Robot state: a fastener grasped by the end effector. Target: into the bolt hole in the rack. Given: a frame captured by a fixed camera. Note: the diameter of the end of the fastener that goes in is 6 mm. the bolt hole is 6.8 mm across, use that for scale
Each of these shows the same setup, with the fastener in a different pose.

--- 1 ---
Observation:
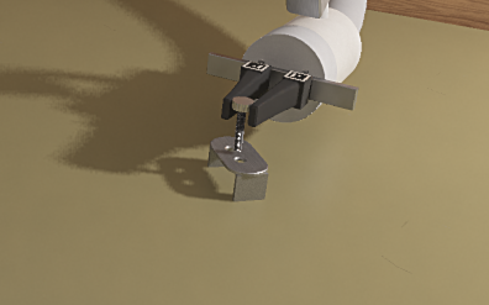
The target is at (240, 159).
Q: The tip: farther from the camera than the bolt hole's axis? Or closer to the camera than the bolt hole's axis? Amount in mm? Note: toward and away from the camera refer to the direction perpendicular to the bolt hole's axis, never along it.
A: Farther, 9.2 mm

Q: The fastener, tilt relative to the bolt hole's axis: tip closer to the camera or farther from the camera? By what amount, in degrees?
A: Farther, 0.2°

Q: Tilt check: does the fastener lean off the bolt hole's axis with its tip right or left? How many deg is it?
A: Right, 0.3°

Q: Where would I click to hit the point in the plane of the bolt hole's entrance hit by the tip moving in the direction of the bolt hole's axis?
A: (236, 153)

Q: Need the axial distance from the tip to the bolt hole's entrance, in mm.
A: 2.7 mm

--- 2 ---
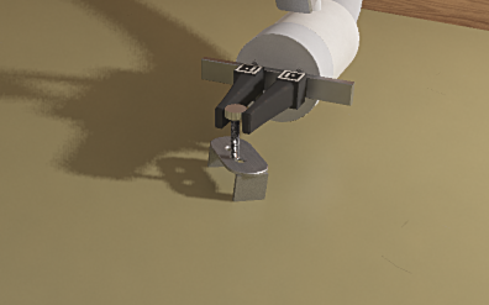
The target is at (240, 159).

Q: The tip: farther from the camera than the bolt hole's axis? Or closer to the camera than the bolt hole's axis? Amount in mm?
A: Farther, 1.4 mm

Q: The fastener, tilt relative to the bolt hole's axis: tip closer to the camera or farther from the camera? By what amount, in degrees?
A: Farther, 2.2°

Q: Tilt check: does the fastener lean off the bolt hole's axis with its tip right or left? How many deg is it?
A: Right, 5.1°

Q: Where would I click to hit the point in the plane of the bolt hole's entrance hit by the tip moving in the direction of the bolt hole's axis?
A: (234, 158)

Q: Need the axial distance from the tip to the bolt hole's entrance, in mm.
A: 0.4 mm

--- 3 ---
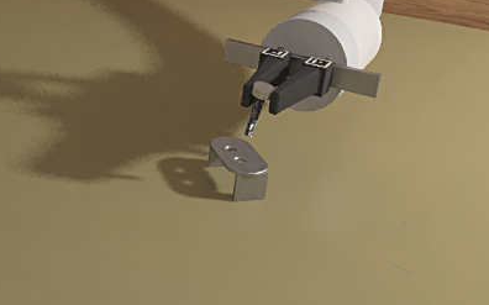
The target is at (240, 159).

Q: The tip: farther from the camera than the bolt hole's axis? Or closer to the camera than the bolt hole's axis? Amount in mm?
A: Closer, 2.7 mm

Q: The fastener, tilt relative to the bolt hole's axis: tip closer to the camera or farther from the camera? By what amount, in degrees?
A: Farther, 6.5°

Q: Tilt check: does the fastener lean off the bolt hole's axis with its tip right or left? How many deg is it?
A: Left, 10.5°

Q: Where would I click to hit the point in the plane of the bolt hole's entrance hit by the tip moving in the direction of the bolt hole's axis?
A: (244, 162)

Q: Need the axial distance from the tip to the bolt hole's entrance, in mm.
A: 20.1 mm

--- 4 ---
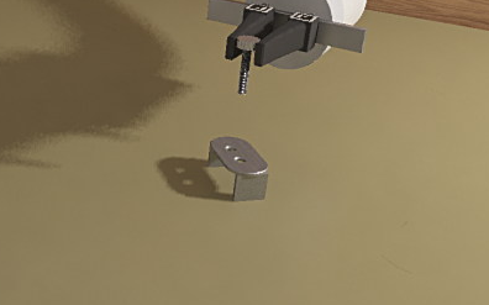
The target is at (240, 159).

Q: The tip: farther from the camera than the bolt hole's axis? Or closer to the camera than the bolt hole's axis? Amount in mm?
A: Farther, 0.2 mm

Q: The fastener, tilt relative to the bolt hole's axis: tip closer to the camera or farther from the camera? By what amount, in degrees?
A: 0.0°

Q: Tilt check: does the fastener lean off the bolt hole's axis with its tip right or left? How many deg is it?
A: 0.0°

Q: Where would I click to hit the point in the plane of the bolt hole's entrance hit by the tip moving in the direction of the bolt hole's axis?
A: (233, 158)

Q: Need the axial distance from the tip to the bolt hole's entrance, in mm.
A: 46.8 mm

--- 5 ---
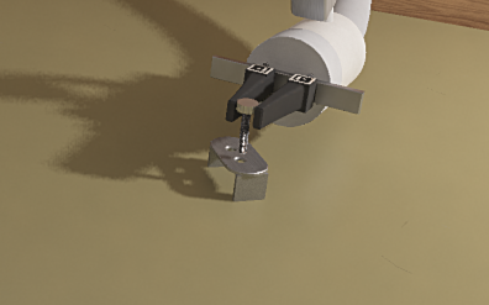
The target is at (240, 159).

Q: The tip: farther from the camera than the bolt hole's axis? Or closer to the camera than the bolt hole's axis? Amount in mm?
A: Farther, 1.5 mm

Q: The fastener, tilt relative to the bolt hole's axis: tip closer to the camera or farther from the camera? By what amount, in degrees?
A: Farther, 1.3°

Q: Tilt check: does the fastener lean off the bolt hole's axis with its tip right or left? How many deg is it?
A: Right, 0.5°

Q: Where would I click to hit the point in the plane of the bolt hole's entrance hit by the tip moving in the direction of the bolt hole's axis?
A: (241, 158)

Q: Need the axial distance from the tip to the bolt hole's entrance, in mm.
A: 5.1 mm

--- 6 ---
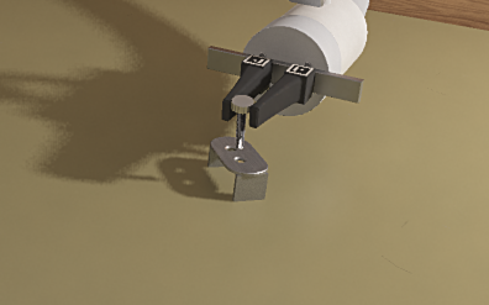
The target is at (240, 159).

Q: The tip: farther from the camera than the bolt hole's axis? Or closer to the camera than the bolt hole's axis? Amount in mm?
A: Closer, 0.4 mm

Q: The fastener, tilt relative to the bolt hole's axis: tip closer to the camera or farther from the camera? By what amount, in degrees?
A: Farther, 11.4°

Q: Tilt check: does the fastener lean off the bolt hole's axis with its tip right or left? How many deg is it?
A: Right, 2.4°

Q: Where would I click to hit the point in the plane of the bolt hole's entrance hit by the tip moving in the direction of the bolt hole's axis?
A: (237, 159)

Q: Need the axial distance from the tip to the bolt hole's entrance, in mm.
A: 9.6 mm

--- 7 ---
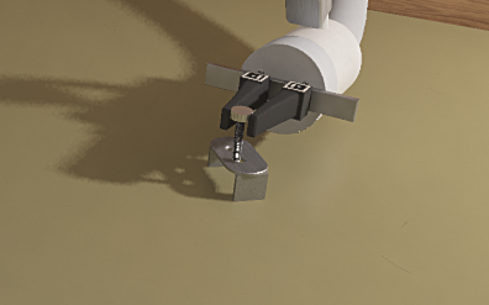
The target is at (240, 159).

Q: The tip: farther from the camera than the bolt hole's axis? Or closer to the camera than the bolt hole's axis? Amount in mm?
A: Closer, 3.1 mm

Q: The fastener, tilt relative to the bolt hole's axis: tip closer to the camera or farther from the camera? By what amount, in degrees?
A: Farther, 2.1°

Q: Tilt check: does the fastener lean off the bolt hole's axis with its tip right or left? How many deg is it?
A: Right, 0.3°

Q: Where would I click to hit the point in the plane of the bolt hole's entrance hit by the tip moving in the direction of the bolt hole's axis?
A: (235, 161)

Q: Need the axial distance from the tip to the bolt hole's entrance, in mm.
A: 1.3 mm

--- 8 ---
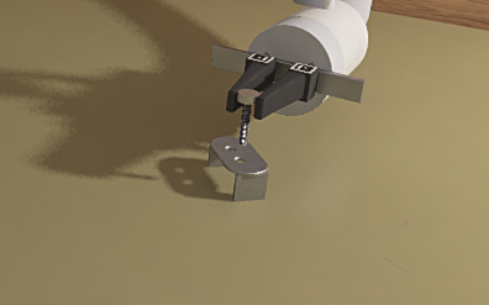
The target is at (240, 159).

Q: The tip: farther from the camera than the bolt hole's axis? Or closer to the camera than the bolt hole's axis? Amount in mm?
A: 0.0 mm

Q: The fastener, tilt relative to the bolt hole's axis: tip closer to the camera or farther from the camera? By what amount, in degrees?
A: 0.0°

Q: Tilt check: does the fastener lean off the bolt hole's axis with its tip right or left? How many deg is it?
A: 0.0°

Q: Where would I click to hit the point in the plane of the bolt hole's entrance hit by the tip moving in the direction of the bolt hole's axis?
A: (240, 159)

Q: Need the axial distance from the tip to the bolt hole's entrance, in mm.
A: 11.9 mm
